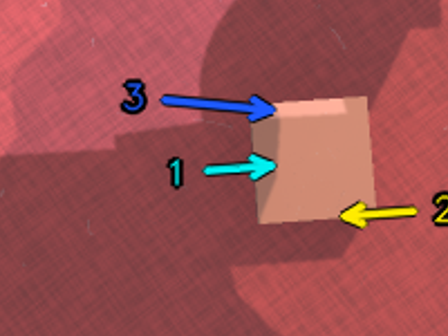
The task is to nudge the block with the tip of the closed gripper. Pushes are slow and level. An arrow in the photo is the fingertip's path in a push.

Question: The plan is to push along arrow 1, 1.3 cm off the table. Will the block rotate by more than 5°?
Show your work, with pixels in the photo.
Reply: The push goes from (207, 170) to (270, 165).
In the photo, it goes mostly right.
The center of mass is at (310, 162).
The push's line passes through the center of mass.
Pushing right, through the center of mass, slides it with almost no turn.
Answer: No
